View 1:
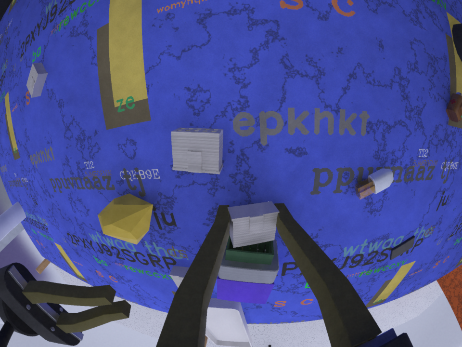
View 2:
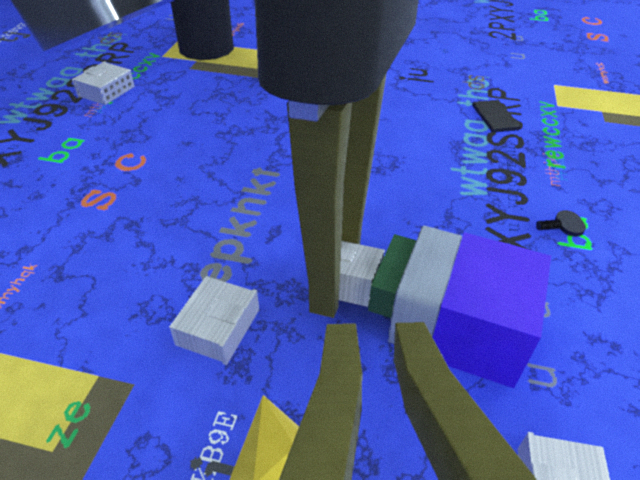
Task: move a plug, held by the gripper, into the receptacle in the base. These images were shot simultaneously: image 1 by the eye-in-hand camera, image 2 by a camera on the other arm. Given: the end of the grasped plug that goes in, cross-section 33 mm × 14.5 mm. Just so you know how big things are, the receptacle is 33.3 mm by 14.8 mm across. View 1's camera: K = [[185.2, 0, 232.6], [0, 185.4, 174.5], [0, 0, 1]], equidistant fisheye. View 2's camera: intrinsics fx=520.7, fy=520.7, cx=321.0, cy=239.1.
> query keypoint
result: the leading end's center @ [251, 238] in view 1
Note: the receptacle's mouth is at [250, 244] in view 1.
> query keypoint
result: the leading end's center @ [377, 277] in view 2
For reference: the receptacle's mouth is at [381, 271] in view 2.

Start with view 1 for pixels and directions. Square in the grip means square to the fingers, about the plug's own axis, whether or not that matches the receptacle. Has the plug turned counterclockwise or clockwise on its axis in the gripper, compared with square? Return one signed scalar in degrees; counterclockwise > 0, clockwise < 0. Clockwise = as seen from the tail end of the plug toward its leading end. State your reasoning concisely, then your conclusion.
Across its leading end, its midline runs from [231, 241] to [271, 234]
Square in the fingers, that would run from [231, 238] to [272, 237]
So it's rolled about 11° counterclockwise
Answer: 11
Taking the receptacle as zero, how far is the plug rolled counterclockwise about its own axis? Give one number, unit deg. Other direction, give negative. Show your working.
Across its leading end, its midline runs from [231, 241] to [271, 234]
Matched to the receptacle, that would run from [231, 237] to [272, 238]
So it's rolled about 18° counterclockwise
Answer: 18
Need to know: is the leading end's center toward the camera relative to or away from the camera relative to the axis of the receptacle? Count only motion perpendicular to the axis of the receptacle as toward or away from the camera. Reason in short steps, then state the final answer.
View 1: leading end at [251, 238], receptacle at [250, 244]
View 2: leading end at [377, 277], receptacle at [381, 271]
Let g be the gap along the axis, d the offset away from view 1's camera, and s the offset to the right in view 1
s ≈ 0.1 mm
In view 1 it looks 5.2 mm out along the axis: 0.7 g + 0.71 d = 5.2
In view 2 it looks 1.1 mm out along the axis: 0.99 g - 0.11 d - 0.08 s = 1.1
Solving: g = 1.7 mm, d = 5.6 mm
Answer: away
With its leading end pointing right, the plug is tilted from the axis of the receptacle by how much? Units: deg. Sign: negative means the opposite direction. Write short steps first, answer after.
Leading end at [251, 238]
20 mm back along its center line: [252, 218]
If it were straight, that would be at [255, 219]
The difference has a component of 2.5 px left
At about 1.35 px/mm, that's 2.5 / 1.35 = 1.9 mm
Its tail end leans asin(1.9 / 20) = 5° that way, so its leading end points right
Answer: 5
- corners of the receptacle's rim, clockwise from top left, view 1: [230, 235], [271, 240], [271, 253], [228, 248]
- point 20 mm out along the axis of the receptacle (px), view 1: [254, 225]
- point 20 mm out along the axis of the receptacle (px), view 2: [342, 259]
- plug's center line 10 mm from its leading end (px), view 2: [357, 272]
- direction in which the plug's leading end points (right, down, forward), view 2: [0.96, 0.20, -0.22]
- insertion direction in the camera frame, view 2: [0.93, 0.27, -0.26]
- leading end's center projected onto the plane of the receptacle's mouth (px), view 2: [380, 278]
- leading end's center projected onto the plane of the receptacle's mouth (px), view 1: [251, 239]
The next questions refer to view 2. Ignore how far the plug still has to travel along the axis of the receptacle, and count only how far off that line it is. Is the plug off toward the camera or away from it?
away
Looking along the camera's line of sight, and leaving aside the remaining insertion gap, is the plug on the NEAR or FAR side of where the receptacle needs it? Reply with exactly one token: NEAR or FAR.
FAR
